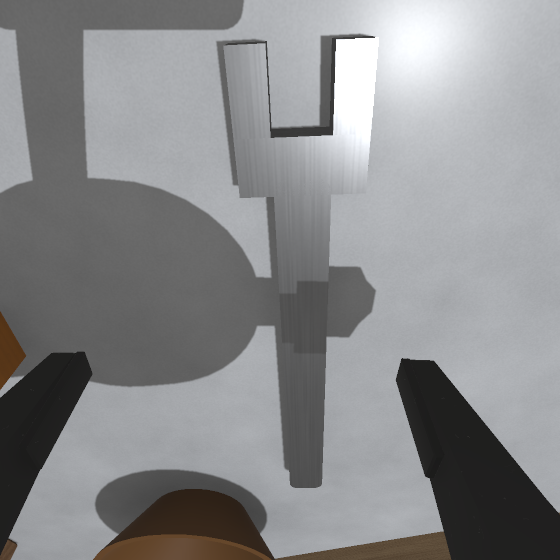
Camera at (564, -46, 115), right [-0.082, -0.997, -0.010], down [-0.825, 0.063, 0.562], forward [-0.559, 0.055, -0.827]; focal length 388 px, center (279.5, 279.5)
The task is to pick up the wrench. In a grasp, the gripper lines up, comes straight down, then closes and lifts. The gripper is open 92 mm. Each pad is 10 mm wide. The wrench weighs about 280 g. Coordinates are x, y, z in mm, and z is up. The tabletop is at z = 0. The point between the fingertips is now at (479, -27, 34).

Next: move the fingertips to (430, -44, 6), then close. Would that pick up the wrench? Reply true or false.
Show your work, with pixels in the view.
Open fingertips: (195, 392) and (412, 397)
Their height above the table: 6 mm
Way in: clear.
The fingers overlap it by 3 mm from their tips.
Width at the pads: 16 mm
Once gripped, the pads press on it head-on.
Weight: about 280 g
Center of mass: (303, 322), 40 mm horizontally from the middle of where it's gripped
The pads can hold that.
Answer: true

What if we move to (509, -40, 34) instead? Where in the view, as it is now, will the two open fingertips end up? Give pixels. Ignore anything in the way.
(93, 273) and (458, 281)

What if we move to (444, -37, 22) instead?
(160, 402) and (407, 407)
